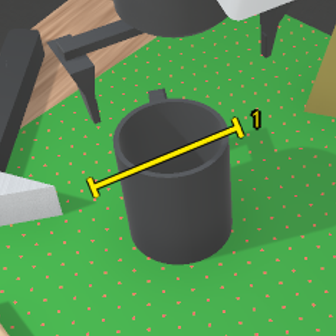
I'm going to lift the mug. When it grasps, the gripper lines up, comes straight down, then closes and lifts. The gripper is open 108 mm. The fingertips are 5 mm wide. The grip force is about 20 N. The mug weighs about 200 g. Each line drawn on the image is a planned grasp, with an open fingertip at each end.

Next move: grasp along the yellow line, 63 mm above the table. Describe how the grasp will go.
It's held firmly, and lifts cleanly.
